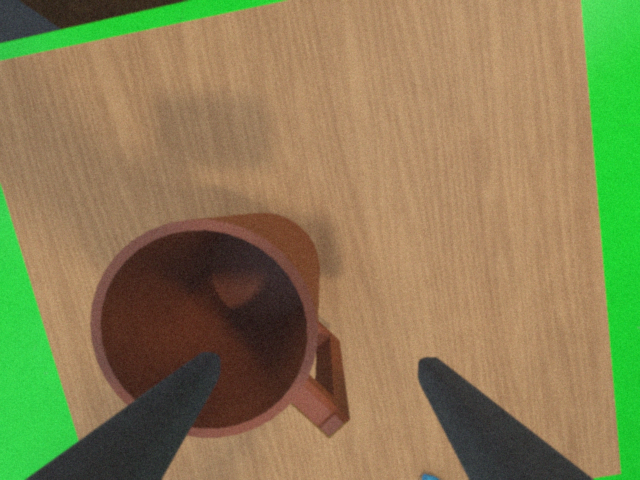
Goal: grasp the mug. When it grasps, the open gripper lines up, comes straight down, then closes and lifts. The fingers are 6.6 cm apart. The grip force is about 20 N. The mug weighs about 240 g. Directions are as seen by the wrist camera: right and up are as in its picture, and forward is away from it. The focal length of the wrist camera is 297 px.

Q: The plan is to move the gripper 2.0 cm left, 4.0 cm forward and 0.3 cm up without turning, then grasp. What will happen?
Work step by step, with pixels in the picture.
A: Open fingertips: [205, 323] and [346, 326]
Their height above the table: 6.8 cm
Way in: clear.
The fingers overlap it by 3.7 cm from their tips.
Width at the pads: 0.7 cm
Once gripped, the pads press on it about 5° from head-on.
Weight: about 240 g
Center of mass: [255, 294], 3.1 cm horizontally from the middle of where it's gripped
The pads can hold that.
Answer: It's held firmly, and lifts cleanly.

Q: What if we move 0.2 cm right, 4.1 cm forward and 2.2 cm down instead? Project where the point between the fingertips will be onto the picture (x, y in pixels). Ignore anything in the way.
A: [323, 376]

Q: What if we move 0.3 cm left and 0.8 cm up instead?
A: [310, 344]

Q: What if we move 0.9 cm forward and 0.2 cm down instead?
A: [319, 361]

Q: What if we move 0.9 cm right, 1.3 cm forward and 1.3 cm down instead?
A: [343, 388]

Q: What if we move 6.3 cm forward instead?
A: [319, 317]

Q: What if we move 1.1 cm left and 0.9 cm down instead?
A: [284, 393]

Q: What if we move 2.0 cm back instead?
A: [318, 398]
